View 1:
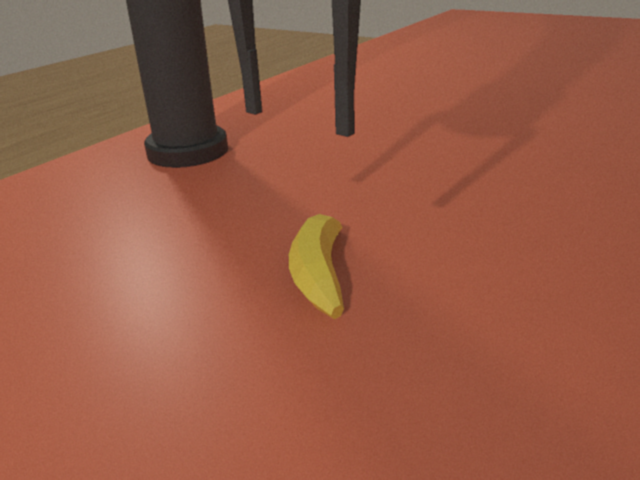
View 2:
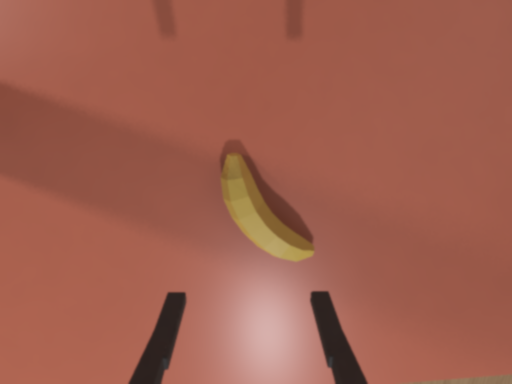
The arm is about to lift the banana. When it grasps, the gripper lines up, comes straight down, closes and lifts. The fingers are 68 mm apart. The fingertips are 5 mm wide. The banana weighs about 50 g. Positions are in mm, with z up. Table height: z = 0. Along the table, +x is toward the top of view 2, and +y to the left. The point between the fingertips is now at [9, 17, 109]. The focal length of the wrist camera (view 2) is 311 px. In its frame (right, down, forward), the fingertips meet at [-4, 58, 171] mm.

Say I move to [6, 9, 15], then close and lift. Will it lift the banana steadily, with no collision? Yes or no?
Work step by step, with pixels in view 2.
Open fingertips: [217, 223] and [298, 223]
Their height above the table: 15 mm
Way in: clear.
The fingers overlap it by 11 mm from their tips.
They meet a corner or a slope.
That's too steep for friction to hold.
Answer: No
